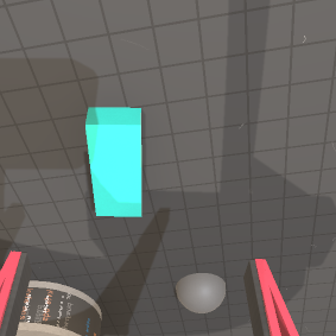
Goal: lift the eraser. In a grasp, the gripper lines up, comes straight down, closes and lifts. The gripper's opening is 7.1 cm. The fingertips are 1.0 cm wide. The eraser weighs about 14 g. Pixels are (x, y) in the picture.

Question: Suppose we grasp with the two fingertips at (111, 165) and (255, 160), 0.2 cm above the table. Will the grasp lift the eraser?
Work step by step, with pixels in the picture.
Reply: Way in: a finger hits the eraser at (107, 187).
Answer: No.
